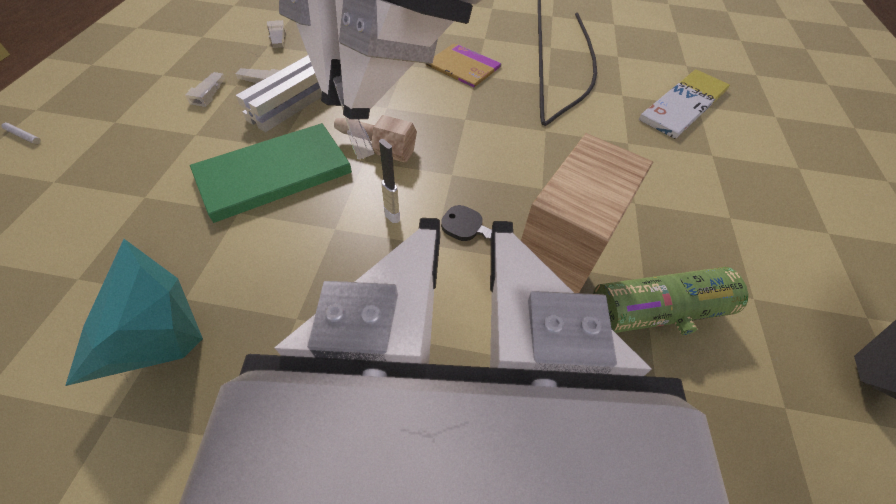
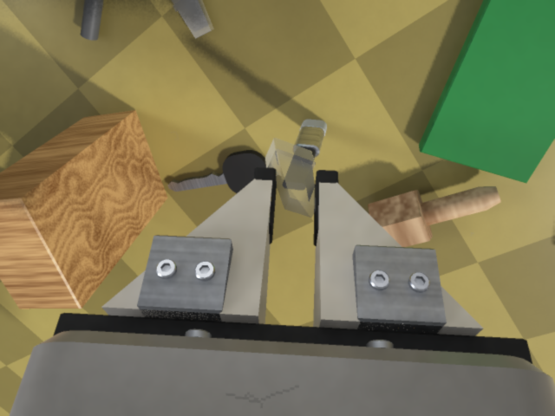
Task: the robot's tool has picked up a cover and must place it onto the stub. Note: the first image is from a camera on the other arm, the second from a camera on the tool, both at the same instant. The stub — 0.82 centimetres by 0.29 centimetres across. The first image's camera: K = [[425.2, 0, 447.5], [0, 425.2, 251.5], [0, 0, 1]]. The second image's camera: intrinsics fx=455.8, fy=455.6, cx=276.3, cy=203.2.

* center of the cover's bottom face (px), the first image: (363, 151)
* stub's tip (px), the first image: (385, 143)
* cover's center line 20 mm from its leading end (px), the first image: (349, 110)
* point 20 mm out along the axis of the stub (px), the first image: (382, 108)
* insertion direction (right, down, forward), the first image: [-0.04, 0.59, 0.81]
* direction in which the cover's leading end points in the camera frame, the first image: [0.17, 0.71, 0.69]
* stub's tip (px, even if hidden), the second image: (294, 185)
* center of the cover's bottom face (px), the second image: (288, 154)
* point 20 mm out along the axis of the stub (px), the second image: (283, 217)
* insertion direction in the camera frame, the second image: [0.20, -0.52, 0.83]
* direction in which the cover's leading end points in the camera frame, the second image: [-0.08, -0.50, 0.86]
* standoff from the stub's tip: 4.2 mm
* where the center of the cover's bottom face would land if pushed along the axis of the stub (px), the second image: (290, 149)
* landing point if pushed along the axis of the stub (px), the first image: (364, 158)

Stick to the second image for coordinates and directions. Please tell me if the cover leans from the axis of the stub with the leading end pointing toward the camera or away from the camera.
away

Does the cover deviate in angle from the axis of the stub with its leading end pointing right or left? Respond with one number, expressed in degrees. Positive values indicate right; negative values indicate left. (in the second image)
-15

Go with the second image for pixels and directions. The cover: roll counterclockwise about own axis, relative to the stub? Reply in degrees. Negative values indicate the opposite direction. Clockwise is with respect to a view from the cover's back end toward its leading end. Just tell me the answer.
-22

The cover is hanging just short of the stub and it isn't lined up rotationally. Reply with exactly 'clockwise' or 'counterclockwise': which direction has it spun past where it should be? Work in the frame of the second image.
clockwise

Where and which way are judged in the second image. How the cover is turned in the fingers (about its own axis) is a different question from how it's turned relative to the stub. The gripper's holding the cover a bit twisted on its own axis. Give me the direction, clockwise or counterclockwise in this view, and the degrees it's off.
Clockwise, 22°

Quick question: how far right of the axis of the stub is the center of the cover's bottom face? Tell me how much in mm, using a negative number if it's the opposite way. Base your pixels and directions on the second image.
-5.4

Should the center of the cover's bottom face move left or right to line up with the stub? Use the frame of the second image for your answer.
right

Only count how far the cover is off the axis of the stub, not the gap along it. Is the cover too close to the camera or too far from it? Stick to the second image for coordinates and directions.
Too close

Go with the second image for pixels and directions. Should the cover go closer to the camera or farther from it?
Farther

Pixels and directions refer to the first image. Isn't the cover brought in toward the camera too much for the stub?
Yes
